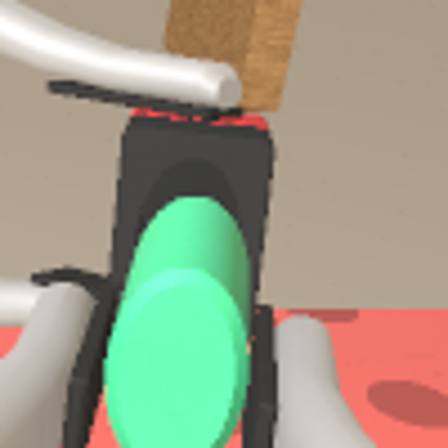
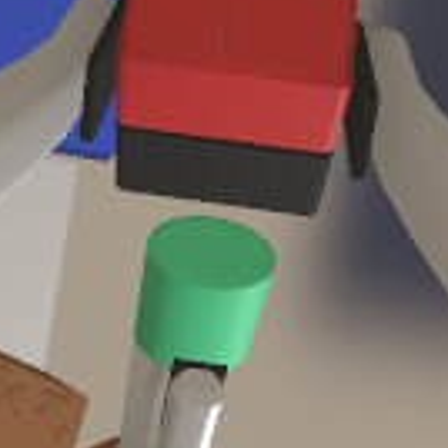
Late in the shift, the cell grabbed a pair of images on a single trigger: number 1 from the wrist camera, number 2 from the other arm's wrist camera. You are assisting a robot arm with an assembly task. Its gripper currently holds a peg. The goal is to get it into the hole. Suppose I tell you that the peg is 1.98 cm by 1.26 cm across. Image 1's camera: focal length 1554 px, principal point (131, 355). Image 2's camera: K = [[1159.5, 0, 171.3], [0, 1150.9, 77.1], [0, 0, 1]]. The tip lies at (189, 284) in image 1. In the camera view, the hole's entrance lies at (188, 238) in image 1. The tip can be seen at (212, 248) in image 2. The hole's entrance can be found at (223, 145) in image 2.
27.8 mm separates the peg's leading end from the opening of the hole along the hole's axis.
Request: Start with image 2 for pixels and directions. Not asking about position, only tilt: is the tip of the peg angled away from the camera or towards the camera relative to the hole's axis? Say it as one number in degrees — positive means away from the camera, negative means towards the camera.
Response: +1
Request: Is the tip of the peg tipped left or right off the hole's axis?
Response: right
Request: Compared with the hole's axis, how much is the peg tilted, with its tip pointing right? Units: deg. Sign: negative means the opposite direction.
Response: +3
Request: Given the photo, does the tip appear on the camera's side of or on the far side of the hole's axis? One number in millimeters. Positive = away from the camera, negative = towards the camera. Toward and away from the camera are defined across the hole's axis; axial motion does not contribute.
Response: +0.5
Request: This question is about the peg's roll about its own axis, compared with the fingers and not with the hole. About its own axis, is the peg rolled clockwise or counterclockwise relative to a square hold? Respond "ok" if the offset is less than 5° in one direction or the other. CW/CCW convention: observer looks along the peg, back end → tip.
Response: ok
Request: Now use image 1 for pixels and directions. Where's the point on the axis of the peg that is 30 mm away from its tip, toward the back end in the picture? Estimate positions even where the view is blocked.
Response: (176, 373)
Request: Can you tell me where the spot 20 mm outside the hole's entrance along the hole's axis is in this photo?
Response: (185, 272)
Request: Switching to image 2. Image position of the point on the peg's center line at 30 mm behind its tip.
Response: (191, 337)
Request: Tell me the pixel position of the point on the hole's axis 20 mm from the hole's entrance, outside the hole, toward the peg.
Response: (212, 223)
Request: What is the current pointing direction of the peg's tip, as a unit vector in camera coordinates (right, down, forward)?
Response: [0.09, -0.63, -0.78]
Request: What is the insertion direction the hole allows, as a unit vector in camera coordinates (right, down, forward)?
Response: [0.04, -0.62, -0.79]
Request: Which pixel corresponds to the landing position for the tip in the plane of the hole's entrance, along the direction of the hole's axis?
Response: (227, 142)
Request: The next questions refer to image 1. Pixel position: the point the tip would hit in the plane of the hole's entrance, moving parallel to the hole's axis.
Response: (192, 234)
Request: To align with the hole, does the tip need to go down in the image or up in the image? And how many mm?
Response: down, 0.5 mm
